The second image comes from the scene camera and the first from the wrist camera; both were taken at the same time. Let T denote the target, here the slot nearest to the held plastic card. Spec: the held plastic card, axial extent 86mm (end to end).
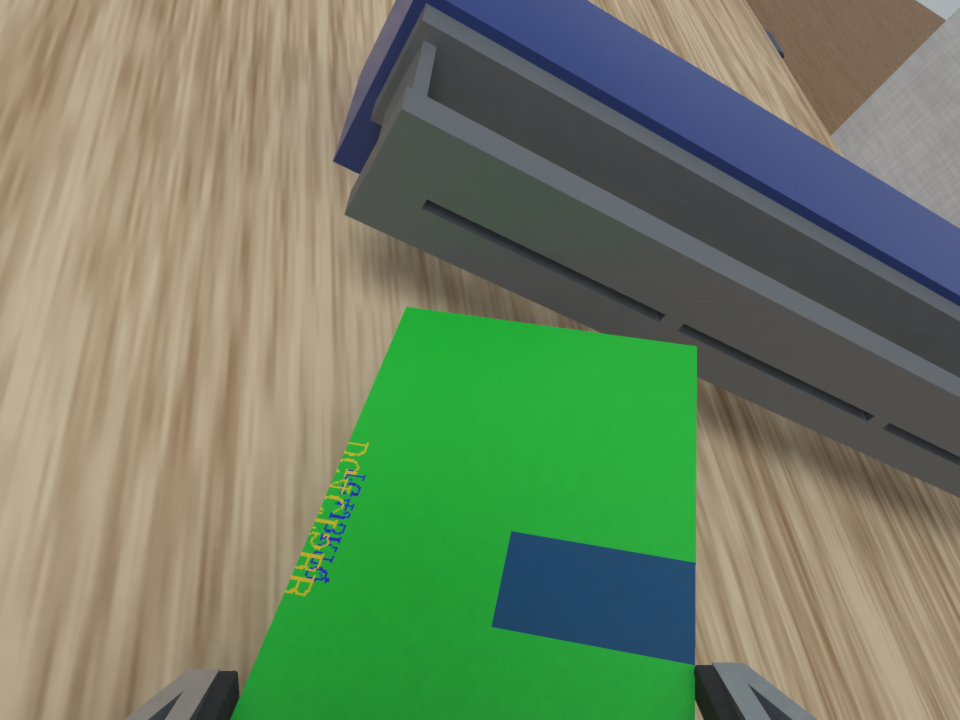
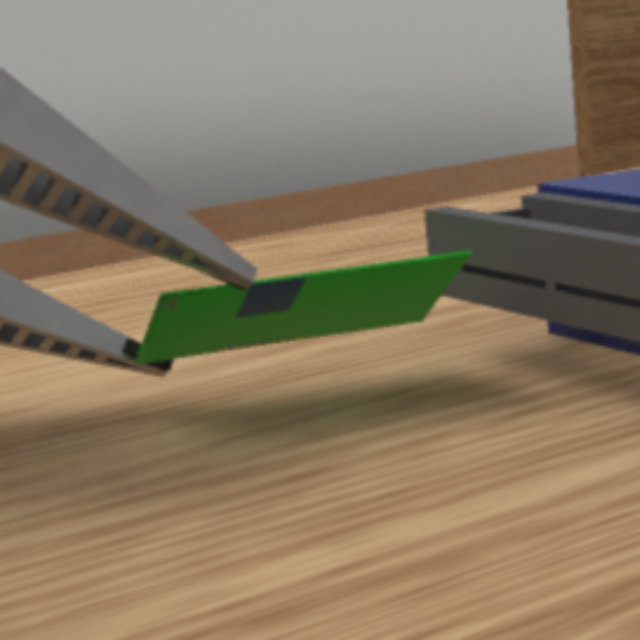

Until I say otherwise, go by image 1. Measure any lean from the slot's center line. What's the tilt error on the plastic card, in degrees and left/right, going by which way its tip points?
8° right
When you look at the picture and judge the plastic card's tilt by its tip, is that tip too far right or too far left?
The tip is too far right.
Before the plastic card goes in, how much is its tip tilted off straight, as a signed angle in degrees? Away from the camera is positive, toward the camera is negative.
+5°
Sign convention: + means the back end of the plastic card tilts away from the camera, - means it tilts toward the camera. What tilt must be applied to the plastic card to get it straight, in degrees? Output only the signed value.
+5
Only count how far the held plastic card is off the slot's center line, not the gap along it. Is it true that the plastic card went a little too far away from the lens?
Yes
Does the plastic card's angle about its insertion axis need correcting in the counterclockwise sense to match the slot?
No.
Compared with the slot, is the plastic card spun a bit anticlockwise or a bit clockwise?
anticlockwise
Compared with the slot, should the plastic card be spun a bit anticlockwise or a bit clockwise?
clockwise
